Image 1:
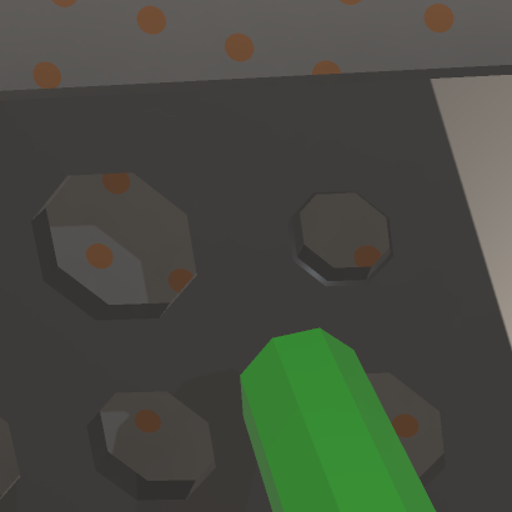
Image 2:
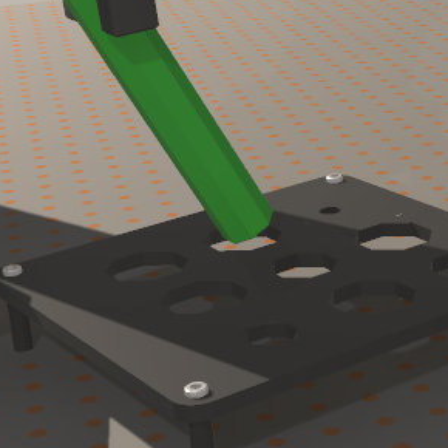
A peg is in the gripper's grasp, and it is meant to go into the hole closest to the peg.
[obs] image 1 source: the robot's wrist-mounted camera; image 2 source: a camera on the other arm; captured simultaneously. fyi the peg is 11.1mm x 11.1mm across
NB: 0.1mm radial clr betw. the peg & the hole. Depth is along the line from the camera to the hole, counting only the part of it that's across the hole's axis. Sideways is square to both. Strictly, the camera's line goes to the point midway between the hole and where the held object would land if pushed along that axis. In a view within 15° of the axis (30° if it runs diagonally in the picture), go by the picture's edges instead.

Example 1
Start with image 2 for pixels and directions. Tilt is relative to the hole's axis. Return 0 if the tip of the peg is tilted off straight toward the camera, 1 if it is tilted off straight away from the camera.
1
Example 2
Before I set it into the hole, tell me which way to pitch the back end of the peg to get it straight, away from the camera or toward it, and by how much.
Away from the camera by 12°
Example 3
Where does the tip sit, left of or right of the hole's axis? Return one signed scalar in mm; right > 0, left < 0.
-2.3
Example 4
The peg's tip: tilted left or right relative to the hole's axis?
Right
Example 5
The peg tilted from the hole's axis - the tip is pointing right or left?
Right
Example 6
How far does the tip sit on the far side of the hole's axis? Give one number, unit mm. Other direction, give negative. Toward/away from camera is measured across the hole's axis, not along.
2.4
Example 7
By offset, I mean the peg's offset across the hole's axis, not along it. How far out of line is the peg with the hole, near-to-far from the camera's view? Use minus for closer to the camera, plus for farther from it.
+2.4 mm
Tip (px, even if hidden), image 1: [298, 380]
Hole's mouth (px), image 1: [340, 239]
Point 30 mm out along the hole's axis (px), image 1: [269, 386]
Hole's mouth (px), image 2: [270, 332]
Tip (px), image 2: [249, 226]
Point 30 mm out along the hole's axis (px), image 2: [258, 202]
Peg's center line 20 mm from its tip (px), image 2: [202, 154]
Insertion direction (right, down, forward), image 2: [0.05, 0.95, 0.32]
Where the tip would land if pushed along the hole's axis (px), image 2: [259, 329]
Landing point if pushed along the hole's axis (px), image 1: [349, 263]
